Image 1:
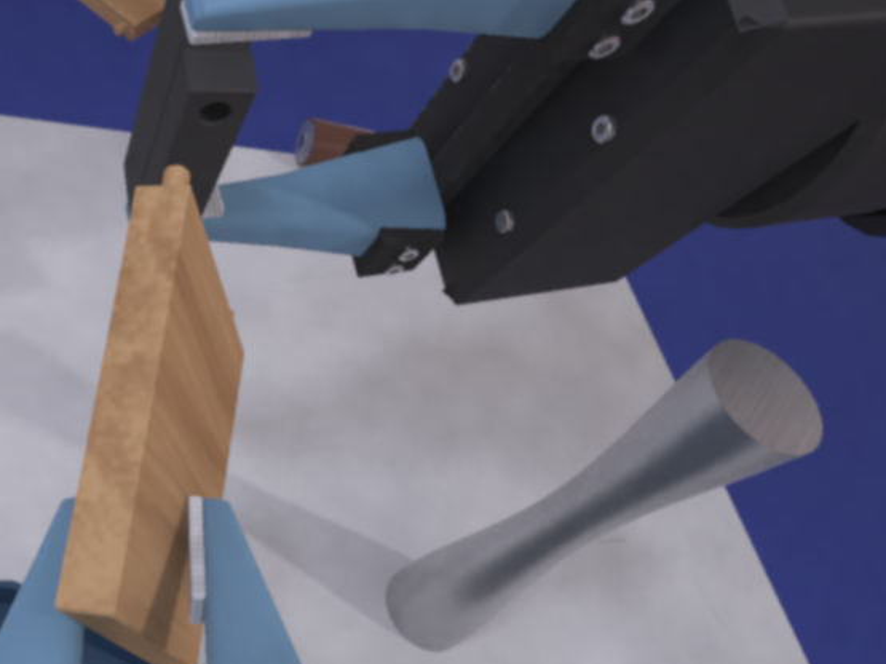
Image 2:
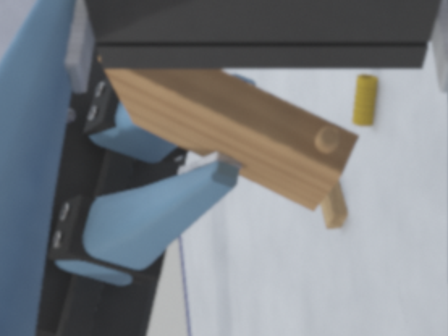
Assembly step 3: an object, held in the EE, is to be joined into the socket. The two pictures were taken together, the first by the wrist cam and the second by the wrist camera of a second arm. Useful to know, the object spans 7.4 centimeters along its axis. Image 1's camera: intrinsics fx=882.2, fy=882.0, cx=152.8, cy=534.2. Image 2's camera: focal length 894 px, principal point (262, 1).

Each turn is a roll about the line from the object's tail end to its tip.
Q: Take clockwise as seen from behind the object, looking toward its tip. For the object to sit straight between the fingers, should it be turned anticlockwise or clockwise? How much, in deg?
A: 15 deg clockwise
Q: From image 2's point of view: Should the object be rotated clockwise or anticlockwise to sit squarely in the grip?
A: Anticlockwise
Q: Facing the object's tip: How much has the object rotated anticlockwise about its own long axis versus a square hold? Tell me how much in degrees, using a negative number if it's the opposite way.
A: -15
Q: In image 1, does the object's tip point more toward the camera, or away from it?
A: Away
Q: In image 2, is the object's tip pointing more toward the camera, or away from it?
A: Toward
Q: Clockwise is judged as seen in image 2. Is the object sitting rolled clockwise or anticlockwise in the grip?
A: Clockwise
